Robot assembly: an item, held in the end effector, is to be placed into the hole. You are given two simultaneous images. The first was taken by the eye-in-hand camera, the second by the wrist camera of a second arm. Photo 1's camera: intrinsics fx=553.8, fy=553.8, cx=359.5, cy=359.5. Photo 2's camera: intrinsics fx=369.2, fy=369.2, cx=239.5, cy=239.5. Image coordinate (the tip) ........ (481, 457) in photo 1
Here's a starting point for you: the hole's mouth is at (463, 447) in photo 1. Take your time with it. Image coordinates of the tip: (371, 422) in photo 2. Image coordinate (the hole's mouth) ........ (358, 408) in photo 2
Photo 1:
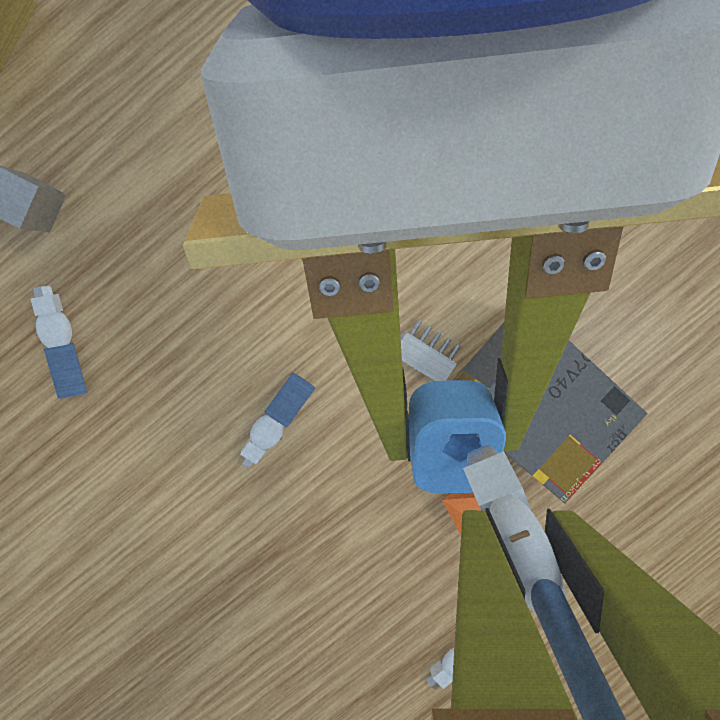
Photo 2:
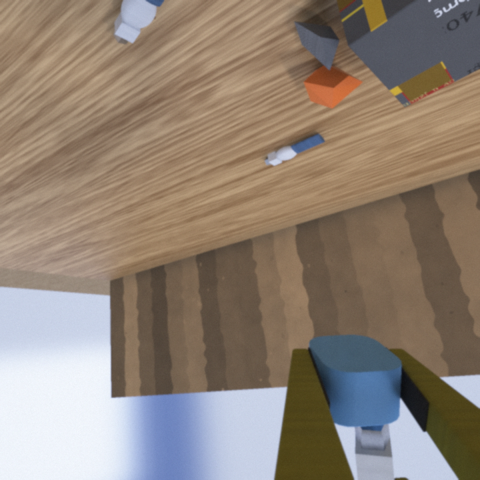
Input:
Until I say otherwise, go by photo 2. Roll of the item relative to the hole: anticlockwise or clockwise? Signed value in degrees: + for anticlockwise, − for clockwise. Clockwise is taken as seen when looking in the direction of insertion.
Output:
23.5
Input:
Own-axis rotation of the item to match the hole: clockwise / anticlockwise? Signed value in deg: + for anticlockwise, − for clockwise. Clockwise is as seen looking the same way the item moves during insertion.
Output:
-23.5
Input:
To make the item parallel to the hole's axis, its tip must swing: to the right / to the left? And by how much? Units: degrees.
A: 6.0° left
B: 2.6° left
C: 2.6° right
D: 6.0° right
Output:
D
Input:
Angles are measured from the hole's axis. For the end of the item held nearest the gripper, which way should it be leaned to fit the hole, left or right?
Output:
left
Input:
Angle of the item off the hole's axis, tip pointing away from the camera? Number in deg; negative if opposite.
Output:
-5.8
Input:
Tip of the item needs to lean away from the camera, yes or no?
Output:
Yes
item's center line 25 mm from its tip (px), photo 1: (522, 544)
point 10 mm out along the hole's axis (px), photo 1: (470, 476)
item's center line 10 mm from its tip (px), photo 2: (373, 451)
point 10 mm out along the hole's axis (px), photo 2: (357, 439)
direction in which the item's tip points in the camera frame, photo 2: [-0.14, -0.97, -0.17]
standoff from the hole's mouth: 4.3 mm
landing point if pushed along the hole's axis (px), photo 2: (371, 408)
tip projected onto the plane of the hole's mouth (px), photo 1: (477, 445)
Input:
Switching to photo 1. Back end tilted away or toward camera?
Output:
away
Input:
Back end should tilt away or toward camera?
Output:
toward
